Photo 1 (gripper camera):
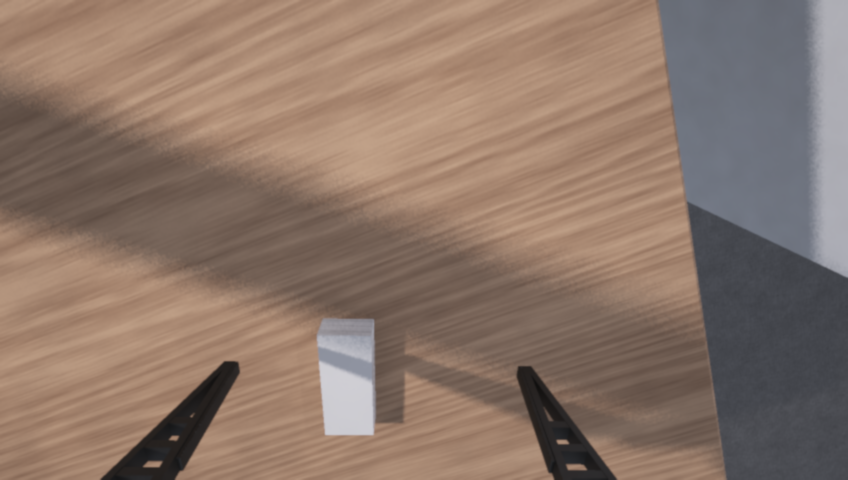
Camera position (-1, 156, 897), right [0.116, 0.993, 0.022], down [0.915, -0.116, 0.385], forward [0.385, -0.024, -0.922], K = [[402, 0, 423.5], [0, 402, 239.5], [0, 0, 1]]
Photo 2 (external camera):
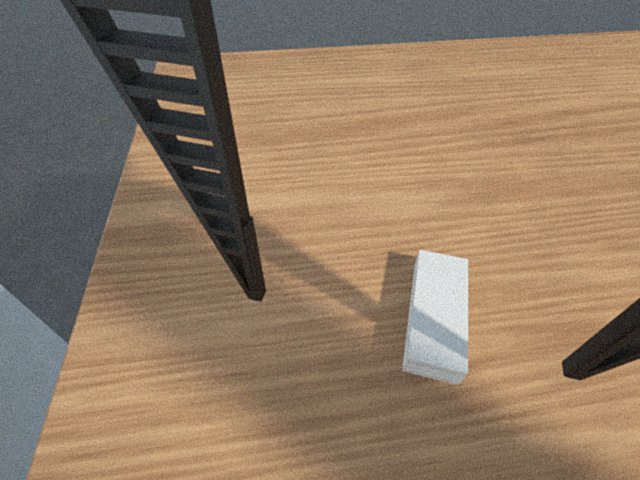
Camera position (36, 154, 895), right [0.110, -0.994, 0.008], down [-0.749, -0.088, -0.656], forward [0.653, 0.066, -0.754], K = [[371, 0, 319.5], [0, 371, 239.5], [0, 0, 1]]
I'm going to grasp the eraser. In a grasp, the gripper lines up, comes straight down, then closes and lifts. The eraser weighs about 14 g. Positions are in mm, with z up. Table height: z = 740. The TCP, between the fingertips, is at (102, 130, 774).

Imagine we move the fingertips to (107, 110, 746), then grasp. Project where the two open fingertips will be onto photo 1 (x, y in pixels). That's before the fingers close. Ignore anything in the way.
(224, 338) and (459, 342)

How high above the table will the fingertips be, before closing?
6 mm

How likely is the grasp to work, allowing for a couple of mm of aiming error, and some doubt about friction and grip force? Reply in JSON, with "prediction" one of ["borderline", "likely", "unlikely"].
{"prediction": "likely"}
